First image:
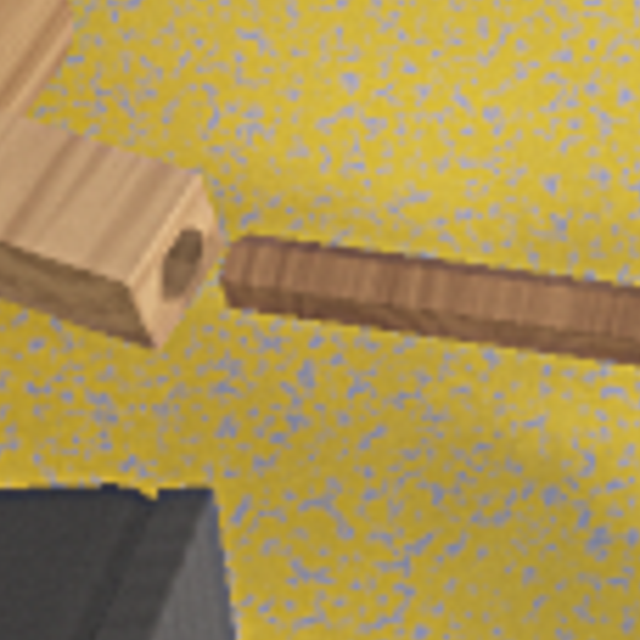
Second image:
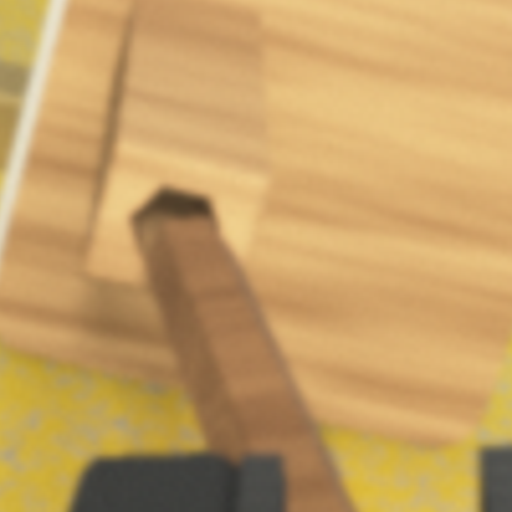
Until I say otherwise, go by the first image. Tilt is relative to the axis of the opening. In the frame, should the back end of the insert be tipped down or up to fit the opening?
down
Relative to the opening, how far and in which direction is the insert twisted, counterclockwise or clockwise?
It's twisted 19° counterclockwise.
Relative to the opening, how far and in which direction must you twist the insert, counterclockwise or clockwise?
Twist it 19° clockwise.
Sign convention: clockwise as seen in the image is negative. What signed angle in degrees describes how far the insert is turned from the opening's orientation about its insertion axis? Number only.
19
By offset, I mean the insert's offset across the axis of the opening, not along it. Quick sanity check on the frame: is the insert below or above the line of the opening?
Above
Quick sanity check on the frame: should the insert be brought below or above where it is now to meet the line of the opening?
Below
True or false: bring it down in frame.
True
